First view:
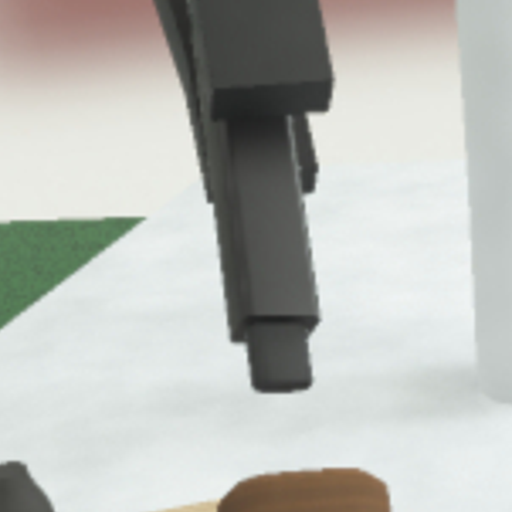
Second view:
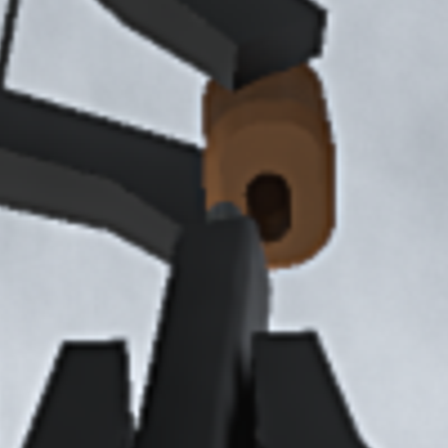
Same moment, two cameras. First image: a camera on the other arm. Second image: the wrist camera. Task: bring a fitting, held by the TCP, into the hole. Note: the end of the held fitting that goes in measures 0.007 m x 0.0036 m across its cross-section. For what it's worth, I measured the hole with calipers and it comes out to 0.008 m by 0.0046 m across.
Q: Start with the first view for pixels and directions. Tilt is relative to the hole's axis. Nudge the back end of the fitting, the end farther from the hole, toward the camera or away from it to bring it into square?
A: Away from it
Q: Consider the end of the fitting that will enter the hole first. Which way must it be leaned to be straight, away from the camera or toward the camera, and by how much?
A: Toward the camera, 5°
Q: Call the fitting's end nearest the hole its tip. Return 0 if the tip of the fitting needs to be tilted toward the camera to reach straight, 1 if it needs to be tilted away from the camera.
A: 0
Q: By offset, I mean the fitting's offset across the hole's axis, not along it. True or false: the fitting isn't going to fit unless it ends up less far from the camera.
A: False
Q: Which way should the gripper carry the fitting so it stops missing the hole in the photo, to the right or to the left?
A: It should carry it to the right.
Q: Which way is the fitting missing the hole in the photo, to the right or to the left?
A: It's missing it to the left.
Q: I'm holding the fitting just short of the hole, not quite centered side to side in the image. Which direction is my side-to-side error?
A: Leftward.
